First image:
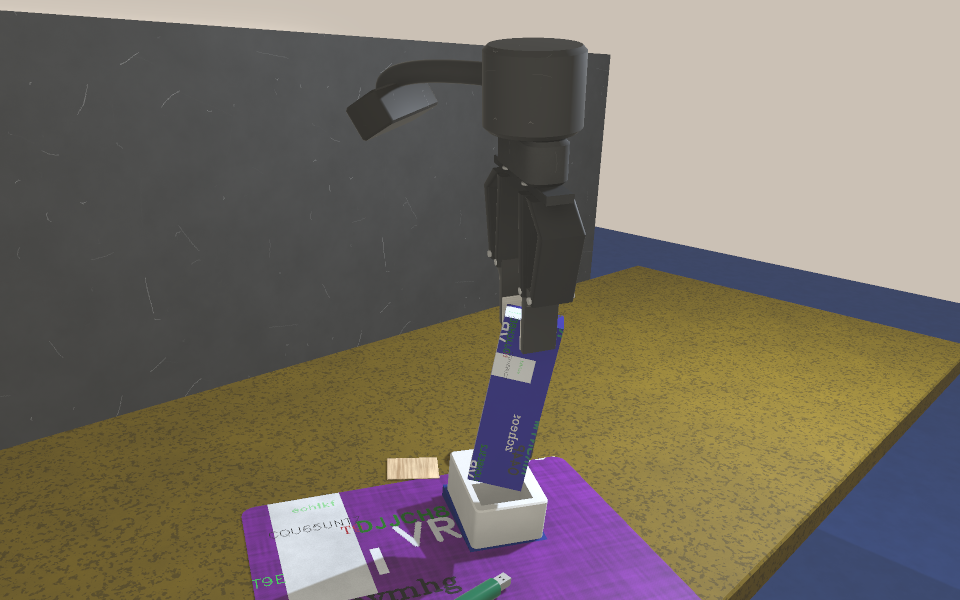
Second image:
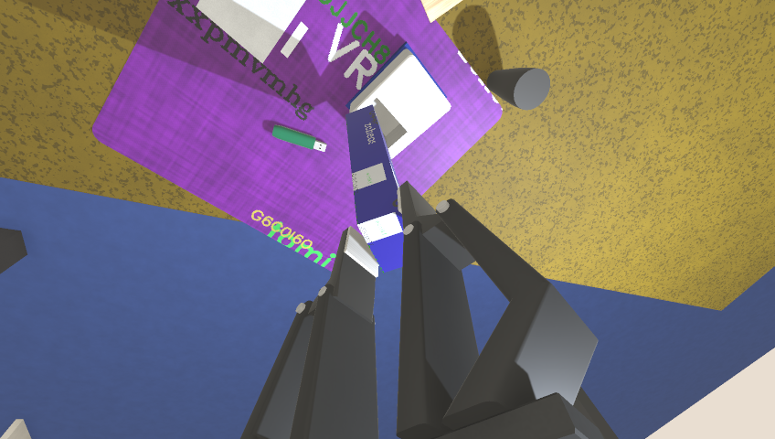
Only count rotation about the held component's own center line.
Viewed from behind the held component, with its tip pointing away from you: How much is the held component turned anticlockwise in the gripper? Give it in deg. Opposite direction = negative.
-24
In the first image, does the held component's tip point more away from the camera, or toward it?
Away
